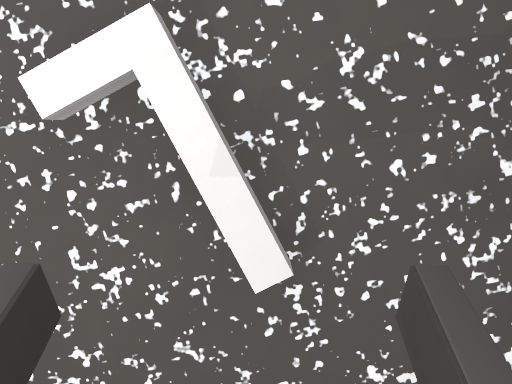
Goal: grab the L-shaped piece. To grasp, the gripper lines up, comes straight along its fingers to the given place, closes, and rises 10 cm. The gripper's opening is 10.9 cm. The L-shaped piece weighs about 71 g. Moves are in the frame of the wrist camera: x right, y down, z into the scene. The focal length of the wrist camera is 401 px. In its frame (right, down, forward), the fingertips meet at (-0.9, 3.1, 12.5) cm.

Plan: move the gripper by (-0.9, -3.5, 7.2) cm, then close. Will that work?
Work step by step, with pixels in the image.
Open fingertips: (107, 182) and (329, 183)
Their height above the table: 1.1 cm
Way in: clear.
The fingers overlap it by 1.5 cm from their tips.
Width at the pads: 3.5 cm
Once gripped, the pads press on it head-on.
Weight: about 71 g
Center of mass: (177, 135)
The pads can hold that.
Answer: Yes
